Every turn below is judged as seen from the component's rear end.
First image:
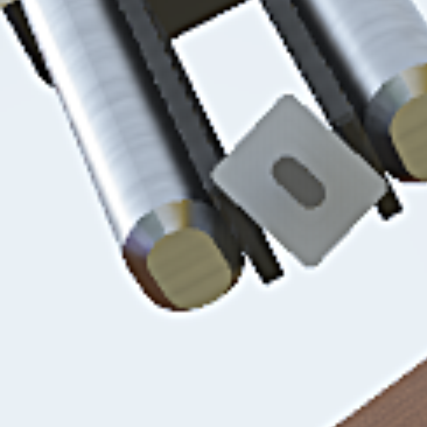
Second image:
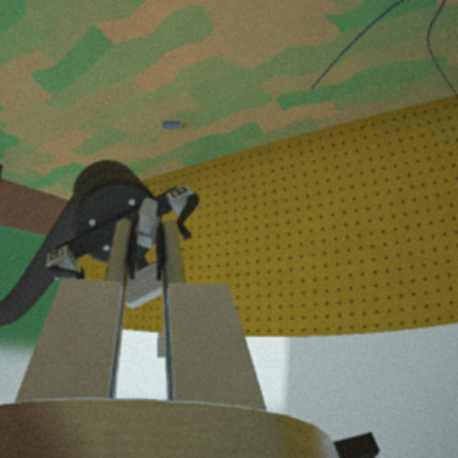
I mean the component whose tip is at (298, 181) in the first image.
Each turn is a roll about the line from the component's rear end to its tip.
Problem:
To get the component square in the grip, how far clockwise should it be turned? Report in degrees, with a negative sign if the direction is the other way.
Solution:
-18
